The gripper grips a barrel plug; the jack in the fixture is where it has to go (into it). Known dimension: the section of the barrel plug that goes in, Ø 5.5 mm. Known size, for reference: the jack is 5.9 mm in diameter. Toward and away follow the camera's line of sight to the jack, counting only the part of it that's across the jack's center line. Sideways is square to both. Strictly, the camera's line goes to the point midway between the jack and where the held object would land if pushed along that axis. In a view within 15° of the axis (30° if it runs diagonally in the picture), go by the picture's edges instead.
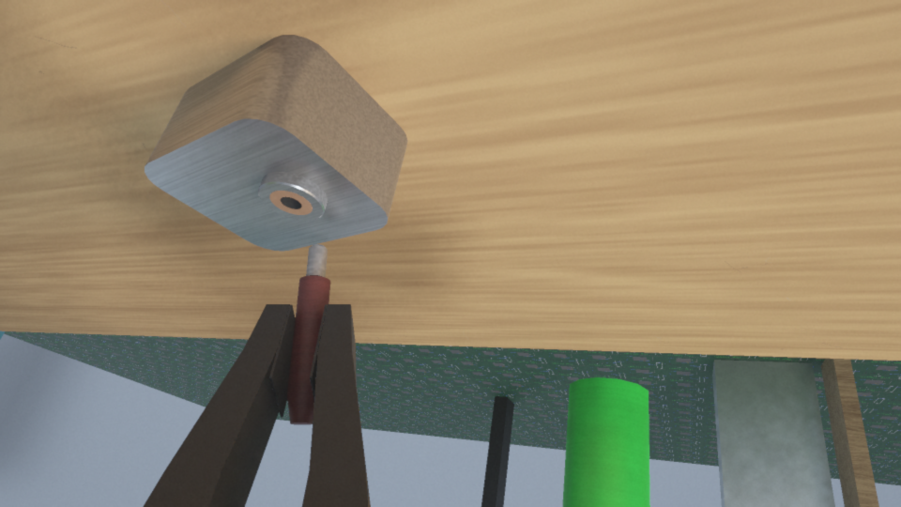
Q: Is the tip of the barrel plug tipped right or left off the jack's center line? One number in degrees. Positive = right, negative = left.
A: -11
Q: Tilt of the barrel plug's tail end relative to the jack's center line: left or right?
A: Right
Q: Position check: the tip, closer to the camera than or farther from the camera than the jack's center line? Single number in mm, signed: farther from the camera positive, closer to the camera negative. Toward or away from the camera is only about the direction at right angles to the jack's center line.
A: 17.3
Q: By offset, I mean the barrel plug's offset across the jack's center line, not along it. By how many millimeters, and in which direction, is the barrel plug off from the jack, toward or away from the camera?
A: 17.3 mm away from the camera
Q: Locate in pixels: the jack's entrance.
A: [291, 203]
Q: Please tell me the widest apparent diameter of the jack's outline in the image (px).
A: 23 px
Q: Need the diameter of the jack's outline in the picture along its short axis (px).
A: 10 px
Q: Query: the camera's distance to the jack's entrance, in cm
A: 15.1 cm
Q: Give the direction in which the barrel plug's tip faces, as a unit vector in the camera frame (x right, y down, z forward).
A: [-0.01, -0.91, 0.41]
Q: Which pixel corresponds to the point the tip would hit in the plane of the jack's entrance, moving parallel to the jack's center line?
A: [320, 241]
